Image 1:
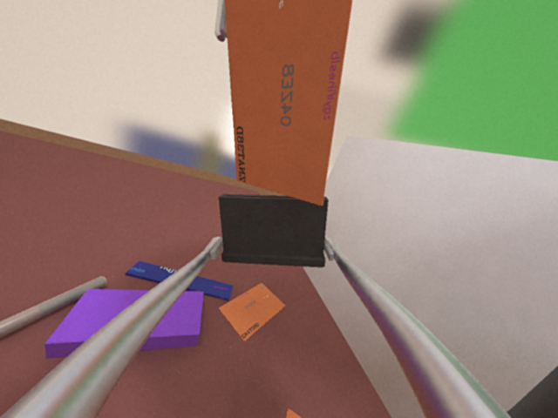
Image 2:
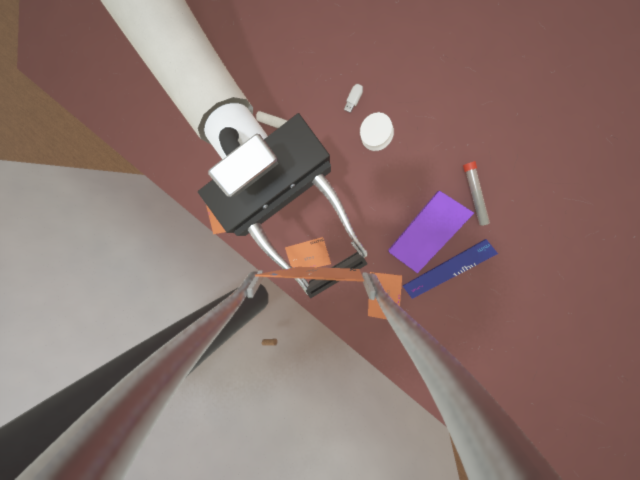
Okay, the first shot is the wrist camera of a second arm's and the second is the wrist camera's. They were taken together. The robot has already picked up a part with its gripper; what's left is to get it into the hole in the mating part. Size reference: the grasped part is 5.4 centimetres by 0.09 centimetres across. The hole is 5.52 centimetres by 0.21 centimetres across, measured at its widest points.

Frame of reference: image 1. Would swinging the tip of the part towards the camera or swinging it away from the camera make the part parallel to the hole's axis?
Towards
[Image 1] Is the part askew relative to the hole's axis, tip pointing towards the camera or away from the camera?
Away
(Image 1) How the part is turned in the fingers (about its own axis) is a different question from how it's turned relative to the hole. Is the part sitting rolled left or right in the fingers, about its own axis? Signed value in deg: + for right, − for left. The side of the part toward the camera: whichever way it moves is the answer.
-1
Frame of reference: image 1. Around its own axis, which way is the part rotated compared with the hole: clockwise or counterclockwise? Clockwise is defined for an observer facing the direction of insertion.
Clockwise
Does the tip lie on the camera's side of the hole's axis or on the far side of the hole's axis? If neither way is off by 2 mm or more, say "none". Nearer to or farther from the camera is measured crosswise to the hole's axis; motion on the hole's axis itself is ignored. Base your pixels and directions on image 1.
Camera's side
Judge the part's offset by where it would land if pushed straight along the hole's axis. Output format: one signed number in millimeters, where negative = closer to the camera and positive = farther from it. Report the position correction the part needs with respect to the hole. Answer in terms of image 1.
12
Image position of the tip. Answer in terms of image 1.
[273, 191]
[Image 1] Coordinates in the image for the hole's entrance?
[273, 196]
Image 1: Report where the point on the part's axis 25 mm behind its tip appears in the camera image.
[274, 138]
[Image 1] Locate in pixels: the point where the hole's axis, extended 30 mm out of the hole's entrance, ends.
[272, 141]
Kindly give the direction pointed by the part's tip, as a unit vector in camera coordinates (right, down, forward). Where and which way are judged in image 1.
[-0.03, 0.91, 0.42]
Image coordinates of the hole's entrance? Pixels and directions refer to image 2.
[336, 277]
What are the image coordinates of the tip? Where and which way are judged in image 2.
[328, 268]
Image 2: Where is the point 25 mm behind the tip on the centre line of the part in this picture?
[324, 270]
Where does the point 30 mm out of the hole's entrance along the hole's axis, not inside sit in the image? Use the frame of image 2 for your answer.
[337, 285]
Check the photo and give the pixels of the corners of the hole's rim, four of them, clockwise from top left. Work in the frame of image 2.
[310, 291], [361, 261], [362, 263], [311, 293]
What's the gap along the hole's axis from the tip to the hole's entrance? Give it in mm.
6 mm
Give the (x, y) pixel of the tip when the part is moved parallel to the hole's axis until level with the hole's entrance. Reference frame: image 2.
[328, 267]
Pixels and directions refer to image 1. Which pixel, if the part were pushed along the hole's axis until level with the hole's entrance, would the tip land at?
[273, 202]
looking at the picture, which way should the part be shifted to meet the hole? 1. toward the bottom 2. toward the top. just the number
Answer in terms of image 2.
1
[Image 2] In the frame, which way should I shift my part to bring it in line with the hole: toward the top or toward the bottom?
bottom
